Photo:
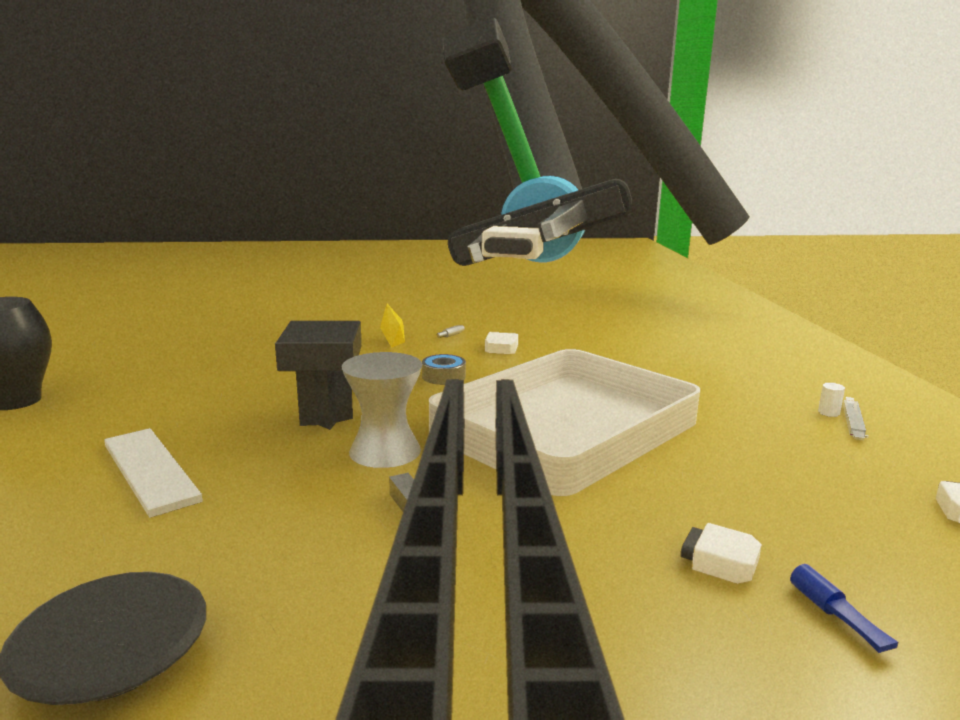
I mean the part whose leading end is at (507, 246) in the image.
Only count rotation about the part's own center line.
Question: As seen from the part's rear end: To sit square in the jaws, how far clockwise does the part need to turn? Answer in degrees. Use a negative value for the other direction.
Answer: 19.7
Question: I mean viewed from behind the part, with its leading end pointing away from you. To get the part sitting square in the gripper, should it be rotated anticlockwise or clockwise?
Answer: Clockwise
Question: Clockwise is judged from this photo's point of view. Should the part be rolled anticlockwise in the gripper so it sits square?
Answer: Yes
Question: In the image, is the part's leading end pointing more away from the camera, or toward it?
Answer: Toward
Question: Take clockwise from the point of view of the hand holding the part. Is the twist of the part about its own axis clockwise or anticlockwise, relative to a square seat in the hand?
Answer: Anticlockwise
